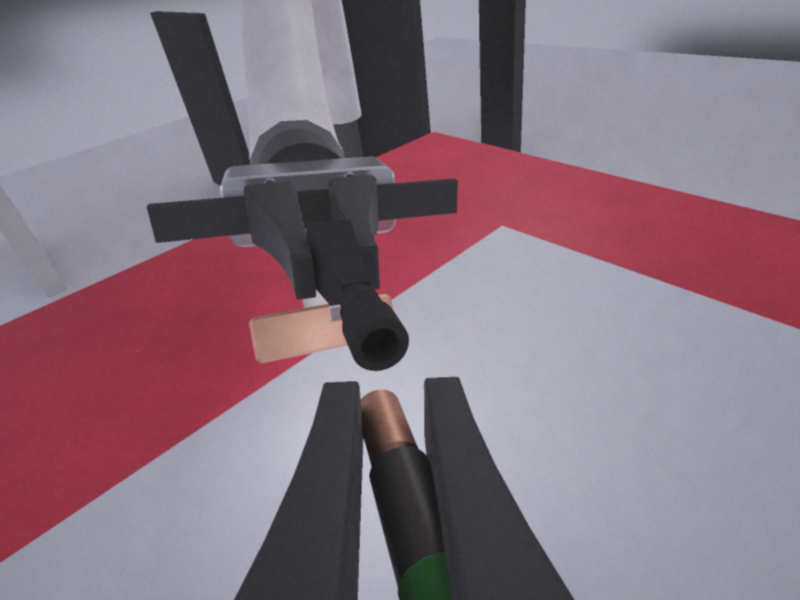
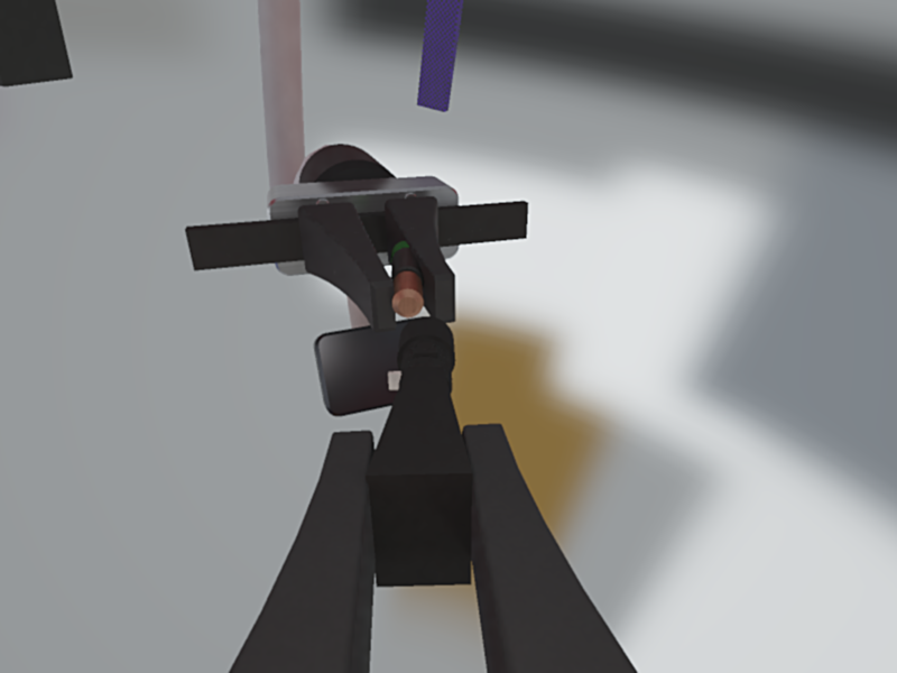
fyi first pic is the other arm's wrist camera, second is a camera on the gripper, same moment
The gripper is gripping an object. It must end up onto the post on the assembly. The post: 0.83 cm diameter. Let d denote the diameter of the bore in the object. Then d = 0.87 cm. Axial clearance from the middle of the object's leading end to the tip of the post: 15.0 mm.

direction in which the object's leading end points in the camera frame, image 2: [-0.02, -0.44, 0.90]
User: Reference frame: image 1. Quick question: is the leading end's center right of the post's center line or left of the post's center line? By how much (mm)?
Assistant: right, 5 mm
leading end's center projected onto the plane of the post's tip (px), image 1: x=397, y=386
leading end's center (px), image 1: x=380, y=346
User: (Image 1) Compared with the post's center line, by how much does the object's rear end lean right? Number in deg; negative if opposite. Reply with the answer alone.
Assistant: -3
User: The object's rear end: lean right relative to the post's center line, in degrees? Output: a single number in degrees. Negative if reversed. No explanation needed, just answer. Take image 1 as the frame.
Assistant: -3
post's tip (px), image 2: x=407, y=305
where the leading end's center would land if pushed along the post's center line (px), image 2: x=424, y=315
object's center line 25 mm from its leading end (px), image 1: x=355, y=298
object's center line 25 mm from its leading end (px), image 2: x=425, y=395
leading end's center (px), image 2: x=426, y=340
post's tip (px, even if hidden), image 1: x=376, y=402
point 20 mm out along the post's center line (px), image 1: x=358, y=348
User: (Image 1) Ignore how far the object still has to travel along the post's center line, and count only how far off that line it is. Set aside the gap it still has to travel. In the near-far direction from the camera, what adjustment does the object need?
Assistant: Move it farther from the camera.
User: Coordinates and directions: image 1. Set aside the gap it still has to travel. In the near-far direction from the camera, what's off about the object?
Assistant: It's too near the camera.
